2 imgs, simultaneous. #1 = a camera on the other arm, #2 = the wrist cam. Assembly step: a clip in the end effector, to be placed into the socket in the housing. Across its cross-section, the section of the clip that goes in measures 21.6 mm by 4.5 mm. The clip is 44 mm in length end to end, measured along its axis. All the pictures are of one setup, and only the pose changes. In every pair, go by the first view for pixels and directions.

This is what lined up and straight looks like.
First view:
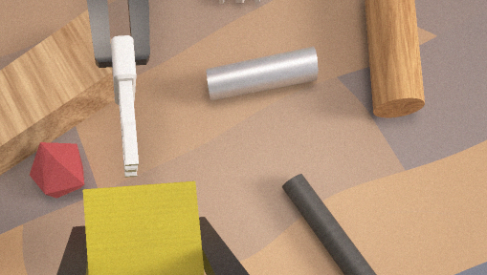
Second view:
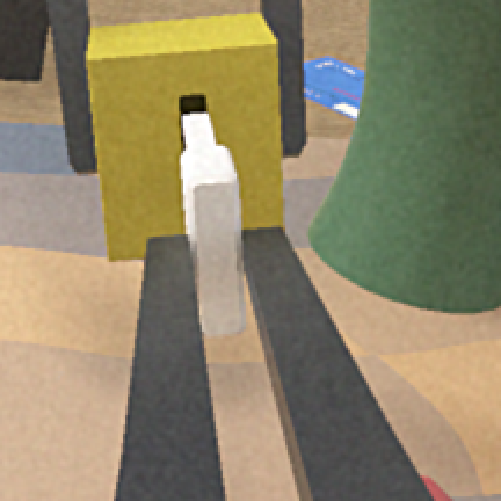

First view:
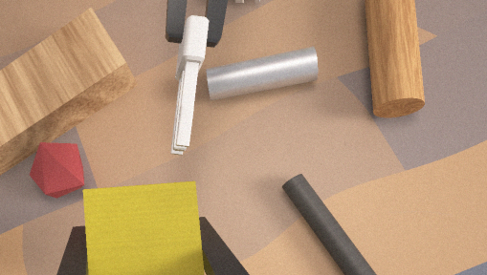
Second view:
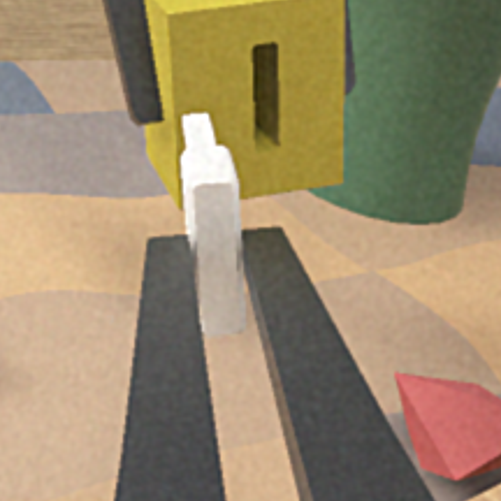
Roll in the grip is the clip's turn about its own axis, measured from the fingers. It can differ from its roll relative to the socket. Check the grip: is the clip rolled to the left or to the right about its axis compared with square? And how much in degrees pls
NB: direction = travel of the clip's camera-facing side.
0°
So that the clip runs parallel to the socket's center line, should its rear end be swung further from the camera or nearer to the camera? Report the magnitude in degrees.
further, 5°
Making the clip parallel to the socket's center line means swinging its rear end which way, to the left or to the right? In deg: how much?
left, 12°
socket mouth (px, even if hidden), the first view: (133, 196)

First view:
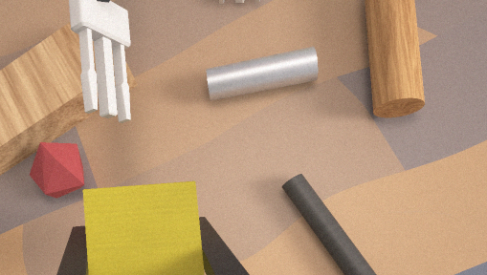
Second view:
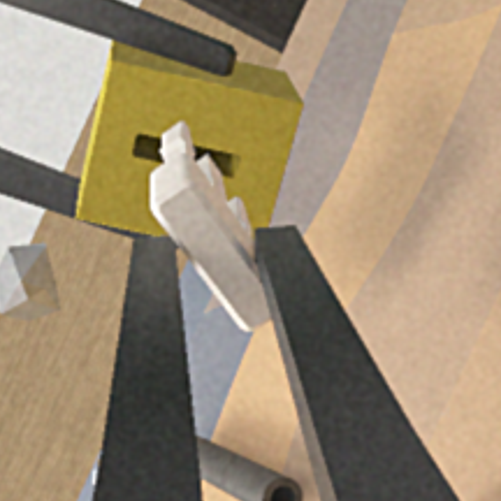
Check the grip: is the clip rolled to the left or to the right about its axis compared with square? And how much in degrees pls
right, 31°
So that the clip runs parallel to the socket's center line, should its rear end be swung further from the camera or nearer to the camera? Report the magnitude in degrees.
0°
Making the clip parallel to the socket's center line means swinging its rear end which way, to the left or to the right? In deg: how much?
0°
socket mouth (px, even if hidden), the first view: (133, 196)

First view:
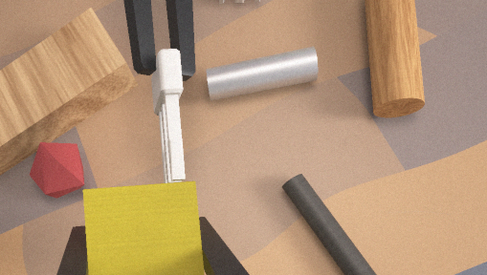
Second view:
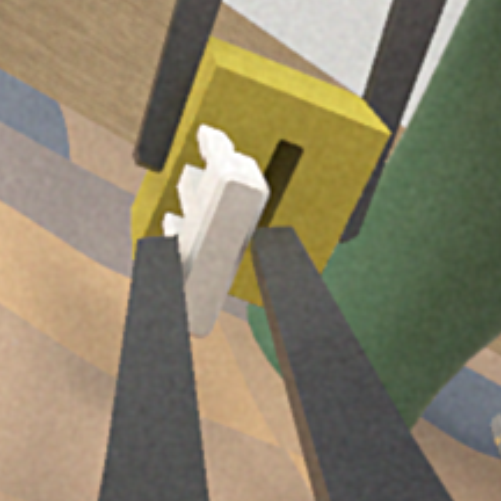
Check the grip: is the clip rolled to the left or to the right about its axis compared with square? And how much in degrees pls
left, 25°
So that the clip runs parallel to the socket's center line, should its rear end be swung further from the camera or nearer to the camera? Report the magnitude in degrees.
further, 2°
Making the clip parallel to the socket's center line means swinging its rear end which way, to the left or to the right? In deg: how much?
0°
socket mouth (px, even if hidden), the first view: (133, 196)
